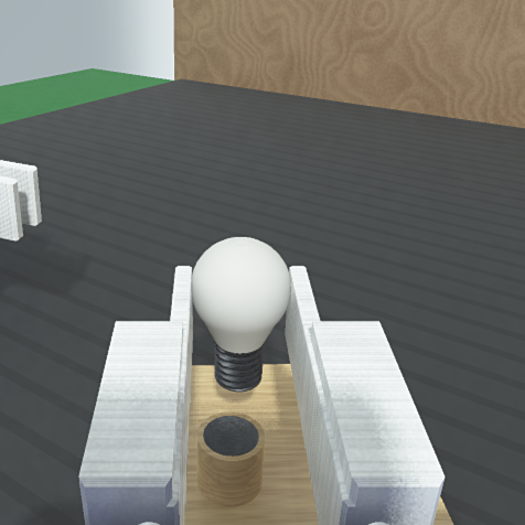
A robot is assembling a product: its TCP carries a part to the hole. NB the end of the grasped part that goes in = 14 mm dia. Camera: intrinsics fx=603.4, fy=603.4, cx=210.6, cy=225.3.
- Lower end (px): [238, 376]
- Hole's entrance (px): [231, 435]
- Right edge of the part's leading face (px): [261, 377]
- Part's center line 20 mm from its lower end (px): [239, 319]
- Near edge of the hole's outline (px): [230, 456]
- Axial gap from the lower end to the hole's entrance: 0.0080 m
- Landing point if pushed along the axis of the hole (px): [237, 398]
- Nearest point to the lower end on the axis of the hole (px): [231, 411]
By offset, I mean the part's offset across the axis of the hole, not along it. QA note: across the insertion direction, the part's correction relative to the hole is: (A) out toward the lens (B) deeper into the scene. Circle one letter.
A
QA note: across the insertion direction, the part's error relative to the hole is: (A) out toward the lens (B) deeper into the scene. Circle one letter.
B
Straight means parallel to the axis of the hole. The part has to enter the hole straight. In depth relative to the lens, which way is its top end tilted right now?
Toward the lens
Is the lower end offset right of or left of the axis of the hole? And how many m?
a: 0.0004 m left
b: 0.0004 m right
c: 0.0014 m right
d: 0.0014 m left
c
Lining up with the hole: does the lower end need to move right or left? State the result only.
Left
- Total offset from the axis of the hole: 0.0148 m
